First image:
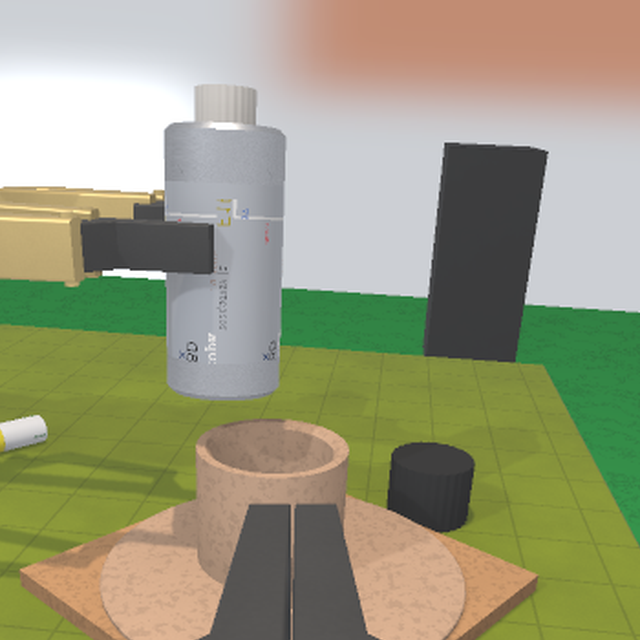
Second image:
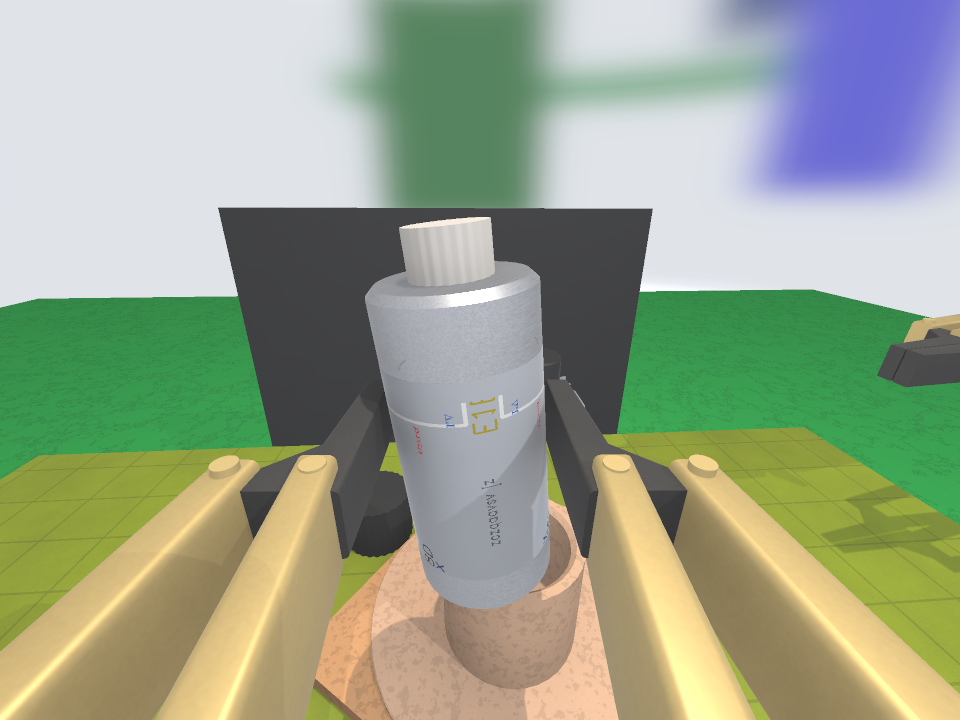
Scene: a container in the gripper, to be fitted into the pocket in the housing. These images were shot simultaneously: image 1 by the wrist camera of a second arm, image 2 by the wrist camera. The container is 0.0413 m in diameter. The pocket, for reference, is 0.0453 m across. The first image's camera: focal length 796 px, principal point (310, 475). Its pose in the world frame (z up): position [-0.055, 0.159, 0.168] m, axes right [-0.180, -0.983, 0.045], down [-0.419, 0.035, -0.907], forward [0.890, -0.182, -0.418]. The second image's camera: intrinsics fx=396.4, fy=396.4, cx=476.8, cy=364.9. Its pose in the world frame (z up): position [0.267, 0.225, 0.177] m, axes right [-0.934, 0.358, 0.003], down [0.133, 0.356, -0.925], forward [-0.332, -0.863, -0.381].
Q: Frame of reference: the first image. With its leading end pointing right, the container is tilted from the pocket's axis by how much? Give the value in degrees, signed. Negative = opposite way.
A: 0
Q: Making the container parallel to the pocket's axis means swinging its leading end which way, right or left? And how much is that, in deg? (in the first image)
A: 0 deg
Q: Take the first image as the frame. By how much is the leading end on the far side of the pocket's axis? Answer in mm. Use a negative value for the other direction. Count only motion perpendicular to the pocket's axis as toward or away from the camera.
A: +16
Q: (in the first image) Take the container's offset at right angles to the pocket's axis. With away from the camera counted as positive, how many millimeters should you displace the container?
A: -16 mm
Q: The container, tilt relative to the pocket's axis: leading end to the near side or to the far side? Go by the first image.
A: Near side
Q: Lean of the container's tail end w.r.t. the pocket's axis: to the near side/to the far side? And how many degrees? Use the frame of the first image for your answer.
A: Far side, 6 deg
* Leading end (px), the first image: (223, 389)
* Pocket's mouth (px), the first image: (272, 445)
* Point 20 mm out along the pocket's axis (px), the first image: (274, 393)
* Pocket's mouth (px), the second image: (512, 536)
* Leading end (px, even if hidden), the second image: (486, 552)
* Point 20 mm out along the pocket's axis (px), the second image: (514, 496)
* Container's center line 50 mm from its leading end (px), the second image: (469, 421)
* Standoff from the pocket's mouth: 16 mm
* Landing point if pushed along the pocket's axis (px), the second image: (485, 586)
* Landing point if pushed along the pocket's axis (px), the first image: (223, 428)
